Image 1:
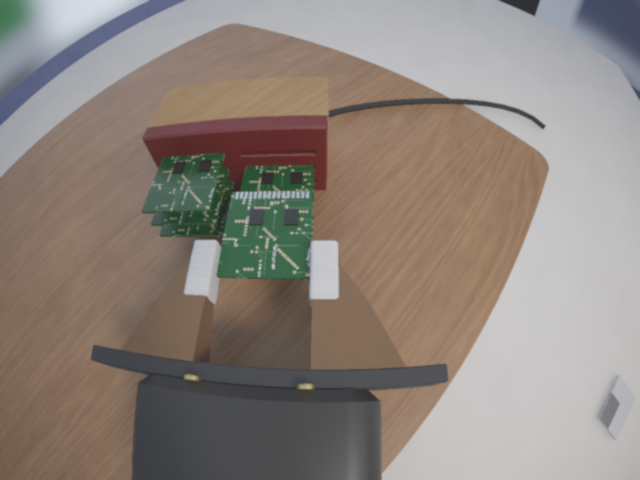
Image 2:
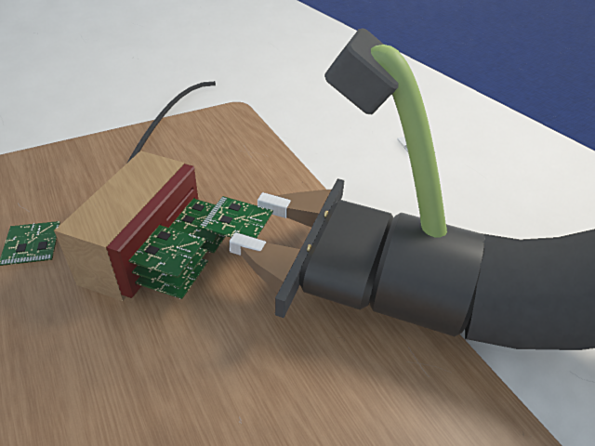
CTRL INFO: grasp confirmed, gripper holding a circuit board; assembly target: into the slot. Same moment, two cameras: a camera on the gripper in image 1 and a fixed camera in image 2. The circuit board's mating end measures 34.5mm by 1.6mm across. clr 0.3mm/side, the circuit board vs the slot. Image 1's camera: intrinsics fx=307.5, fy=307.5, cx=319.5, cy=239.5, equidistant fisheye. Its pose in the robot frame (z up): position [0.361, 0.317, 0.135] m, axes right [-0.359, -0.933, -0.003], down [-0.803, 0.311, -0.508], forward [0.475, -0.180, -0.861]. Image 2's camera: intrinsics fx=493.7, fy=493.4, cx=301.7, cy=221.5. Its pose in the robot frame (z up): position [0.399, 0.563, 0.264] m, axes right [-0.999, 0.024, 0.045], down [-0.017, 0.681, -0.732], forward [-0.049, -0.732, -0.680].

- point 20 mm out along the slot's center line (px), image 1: [272, 185]
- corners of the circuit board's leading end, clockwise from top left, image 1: [232, 191], [312, 190], [312, 193], [233, 193]
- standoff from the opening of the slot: 23.8 mm
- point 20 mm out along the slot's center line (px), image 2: [206, 210]
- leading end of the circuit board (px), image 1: [271, 192]
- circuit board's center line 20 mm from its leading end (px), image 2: [237, 219]
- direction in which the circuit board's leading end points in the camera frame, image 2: [-0.94, -0.26, 0.22]
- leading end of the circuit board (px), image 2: [211, 211]
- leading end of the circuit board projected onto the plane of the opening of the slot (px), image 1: [277, 153]
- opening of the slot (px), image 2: [180, 202]
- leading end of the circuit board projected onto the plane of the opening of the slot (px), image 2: [180, 202]
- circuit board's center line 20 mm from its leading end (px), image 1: [267, 232]
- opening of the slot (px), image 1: [276, 153]
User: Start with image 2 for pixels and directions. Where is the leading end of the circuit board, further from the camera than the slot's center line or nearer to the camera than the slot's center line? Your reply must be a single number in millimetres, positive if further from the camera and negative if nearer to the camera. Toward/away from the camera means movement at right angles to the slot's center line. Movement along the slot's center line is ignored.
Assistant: 0.1
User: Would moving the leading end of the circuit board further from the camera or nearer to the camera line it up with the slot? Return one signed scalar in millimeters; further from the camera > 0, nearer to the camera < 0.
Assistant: -0.1
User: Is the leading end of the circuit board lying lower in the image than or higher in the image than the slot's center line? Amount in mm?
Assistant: higher, 0.1 mm
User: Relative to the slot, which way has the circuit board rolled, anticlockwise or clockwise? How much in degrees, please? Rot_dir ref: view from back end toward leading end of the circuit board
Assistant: 0 degrees
